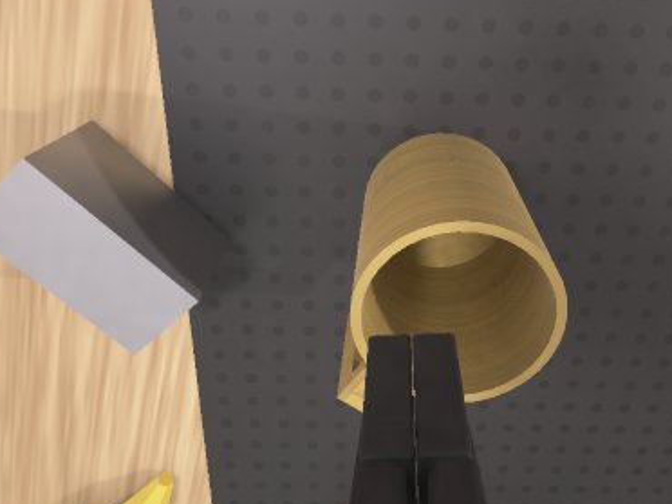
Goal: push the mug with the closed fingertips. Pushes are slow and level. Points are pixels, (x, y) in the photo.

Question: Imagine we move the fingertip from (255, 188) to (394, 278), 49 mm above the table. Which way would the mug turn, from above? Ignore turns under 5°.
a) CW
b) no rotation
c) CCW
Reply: c
